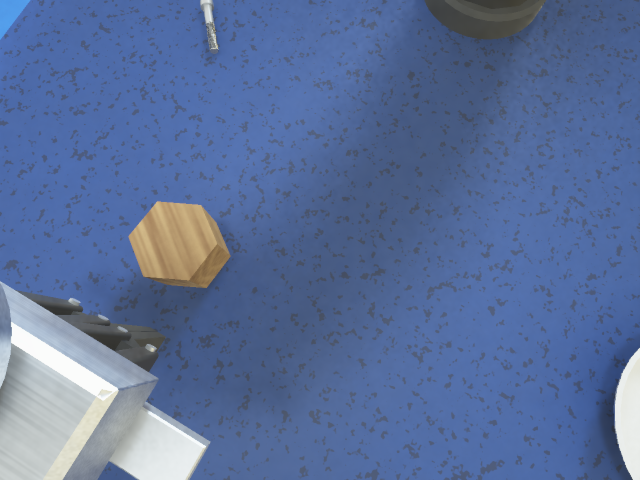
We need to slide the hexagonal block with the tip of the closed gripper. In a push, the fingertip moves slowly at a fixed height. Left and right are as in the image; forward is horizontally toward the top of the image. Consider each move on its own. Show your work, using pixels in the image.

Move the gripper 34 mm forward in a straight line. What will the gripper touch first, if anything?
Path of the gripper's tip: (150, 343) to (156, 283)
Height above the table: 13 mm to 13 mm
After 28 mm, a finger hits the hexagonal block at (159, 281).
Answer: The hexagonal block

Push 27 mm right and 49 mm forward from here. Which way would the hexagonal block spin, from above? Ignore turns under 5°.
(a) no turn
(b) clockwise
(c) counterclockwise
Center of mass: (183, 247)
Path: (150, 343) to (205, 257)
Looking along the push, its line passes 13 mm right of the center of mass.
Pushing on the right turns it counterclockwise.
Answer: c

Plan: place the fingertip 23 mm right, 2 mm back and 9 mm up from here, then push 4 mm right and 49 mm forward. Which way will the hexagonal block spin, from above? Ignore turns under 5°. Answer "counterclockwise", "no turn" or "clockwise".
Center of mass: (183, 247)
Path: (186, 347) to (199, 258)
Looking along the push, its line passes 12 mm right of the center of mass.
Pushing on the right turns it counterclockwise.
Answer: counterclockwise

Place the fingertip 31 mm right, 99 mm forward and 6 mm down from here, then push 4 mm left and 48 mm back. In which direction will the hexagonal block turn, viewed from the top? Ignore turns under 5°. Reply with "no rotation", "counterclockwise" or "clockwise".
Center of mass: (183, 247)
Path: (217, 182) to (206, 257)
Looking along the push, its line passes 11 mm left of the center of mass.
Pushing on the left turns it clockwise.
Answer: clockwise

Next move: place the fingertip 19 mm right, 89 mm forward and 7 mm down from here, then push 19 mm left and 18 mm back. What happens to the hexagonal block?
Center of mass: (183, 247)
Path: (198, 197) to (165, 226)
Looking along the push, its line passes 23 mm right of the center of mass.
Pushing on the right turns it counterclockwise.
Answer: It slides, and turns counterclockwise by about 30° (seen from above).

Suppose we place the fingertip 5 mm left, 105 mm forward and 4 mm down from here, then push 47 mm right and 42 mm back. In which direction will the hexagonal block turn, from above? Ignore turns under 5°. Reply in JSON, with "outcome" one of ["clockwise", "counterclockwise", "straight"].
Center of mass: (183, 247)
Path: (160, 172) to (231, 237)
Looking along the push, its line passes 23 mm left of the center of mass.
Pushing on the left turns it clockwise.
Answer: {"outcome": "clockwise"}
